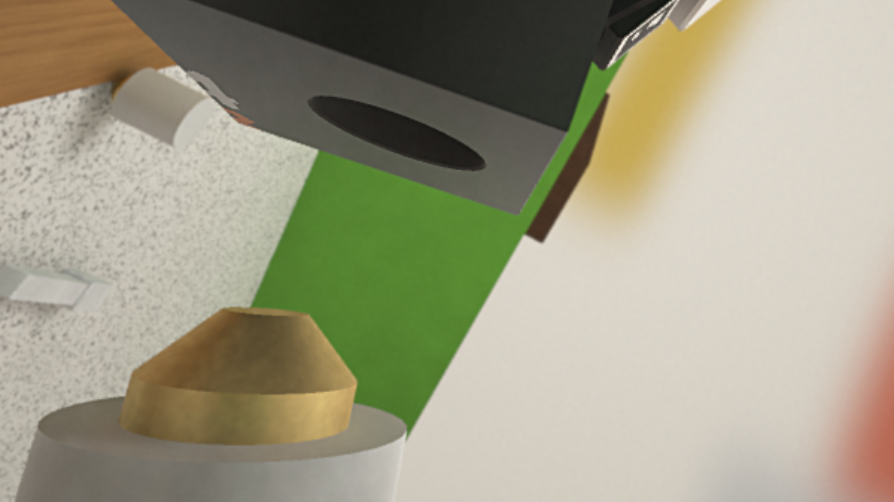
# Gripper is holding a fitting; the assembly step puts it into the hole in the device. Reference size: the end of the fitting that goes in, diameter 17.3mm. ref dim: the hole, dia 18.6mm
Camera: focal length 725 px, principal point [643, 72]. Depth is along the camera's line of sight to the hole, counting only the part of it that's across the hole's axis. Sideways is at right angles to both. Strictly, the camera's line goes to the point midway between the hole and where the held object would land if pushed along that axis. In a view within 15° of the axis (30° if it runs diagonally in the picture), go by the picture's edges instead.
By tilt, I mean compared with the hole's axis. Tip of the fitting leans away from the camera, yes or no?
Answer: No
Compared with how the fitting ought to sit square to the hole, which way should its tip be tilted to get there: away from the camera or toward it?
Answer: Away from the camera
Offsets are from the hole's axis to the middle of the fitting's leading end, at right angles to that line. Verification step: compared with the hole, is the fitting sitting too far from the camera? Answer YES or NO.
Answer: NO
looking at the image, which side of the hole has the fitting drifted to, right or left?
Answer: left
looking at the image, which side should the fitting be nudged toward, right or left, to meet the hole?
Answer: right
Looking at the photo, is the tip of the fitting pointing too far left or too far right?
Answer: It's pointing too far left.
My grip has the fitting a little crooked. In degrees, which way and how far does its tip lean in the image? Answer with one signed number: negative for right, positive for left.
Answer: 12°
